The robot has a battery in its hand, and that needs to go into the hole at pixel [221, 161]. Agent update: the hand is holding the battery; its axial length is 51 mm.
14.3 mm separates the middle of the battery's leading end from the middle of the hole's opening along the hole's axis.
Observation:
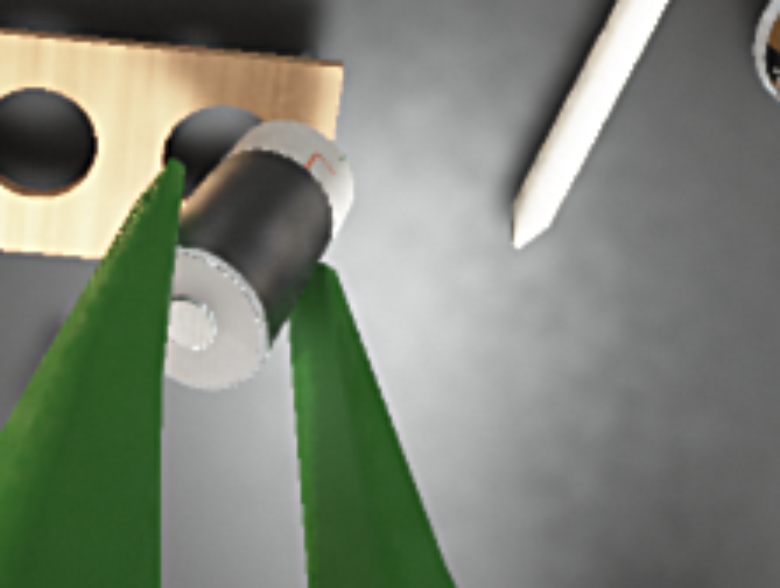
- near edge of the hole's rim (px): [218, 105]
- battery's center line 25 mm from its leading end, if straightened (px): [300, 244]
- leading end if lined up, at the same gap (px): [220, 193]
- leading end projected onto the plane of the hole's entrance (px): [288, 147]
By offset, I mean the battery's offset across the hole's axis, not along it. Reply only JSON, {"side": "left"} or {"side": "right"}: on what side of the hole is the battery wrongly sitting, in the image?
{"side": "right"}
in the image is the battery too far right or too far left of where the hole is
too far right
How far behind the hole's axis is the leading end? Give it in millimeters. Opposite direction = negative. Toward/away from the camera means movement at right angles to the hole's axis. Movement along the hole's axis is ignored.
-3
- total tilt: 22 deg
